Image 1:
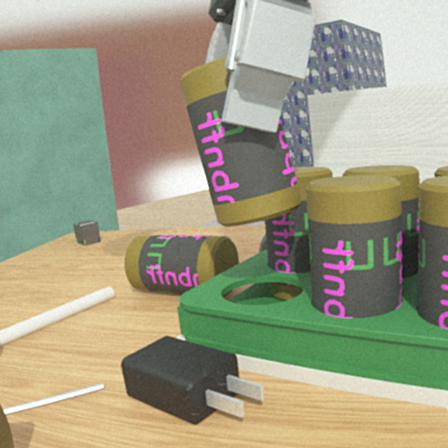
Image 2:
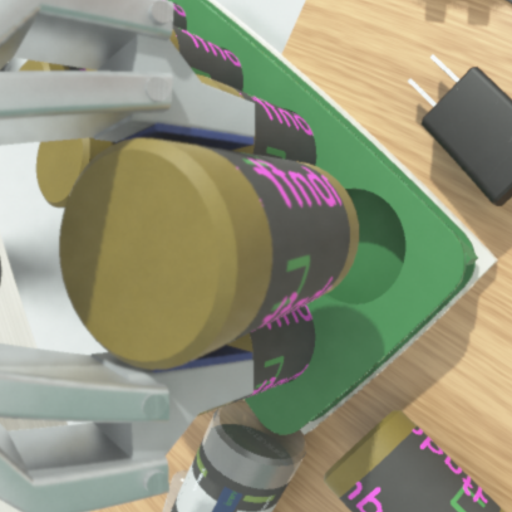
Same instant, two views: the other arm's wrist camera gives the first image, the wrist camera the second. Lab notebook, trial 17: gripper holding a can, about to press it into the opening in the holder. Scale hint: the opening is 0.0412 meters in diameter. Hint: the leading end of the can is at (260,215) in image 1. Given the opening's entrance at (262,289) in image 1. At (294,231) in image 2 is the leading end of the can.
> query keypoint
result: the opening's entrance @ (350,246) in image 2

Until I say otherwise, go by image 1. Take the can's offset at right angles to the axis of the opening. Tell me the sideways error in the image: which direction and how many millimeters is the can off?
Right, 1.9 mm
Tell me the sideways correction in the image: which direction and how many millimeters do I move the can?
Left, 1.9 mm
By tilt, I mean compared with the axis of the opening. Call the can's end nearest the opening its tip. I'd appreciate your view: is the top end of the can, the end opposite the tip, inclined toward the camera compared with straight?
No
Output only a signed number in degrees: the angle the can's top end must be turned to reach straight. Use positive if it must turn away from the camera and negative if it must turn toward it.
-3
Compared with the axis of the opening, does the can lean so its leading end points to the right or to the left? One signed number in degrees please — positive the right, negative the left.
9
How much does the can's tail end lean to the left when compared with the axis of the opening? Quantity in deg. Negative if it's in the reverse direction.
9
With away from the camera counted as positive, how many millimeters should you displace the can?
3.9 mm
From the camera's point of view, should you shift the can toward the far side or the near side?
The far side
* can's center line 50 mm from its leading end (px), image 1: (232,110)
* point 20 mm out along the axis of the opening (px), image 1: (259,250)
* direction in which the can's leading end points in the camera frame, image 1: [0.26, 0.95, 0.17]
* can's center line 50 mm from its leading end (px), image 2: (197,246)
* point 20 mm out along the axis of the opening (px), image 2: (324,246)
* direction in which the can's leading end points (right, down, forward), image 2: [0.48, -0.02, 0.88]
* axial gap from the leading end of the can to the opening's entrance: 37.5 mm
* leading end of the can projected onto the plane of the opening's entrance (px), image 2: (348,234)
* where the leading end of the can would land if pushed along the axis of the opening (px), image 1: (266,291)
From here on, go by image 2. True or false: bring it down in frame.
True
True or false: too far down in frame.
False
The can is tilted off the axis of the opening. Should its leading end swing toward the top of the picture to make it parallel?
no
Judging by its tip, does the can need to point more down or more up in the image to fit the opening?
down
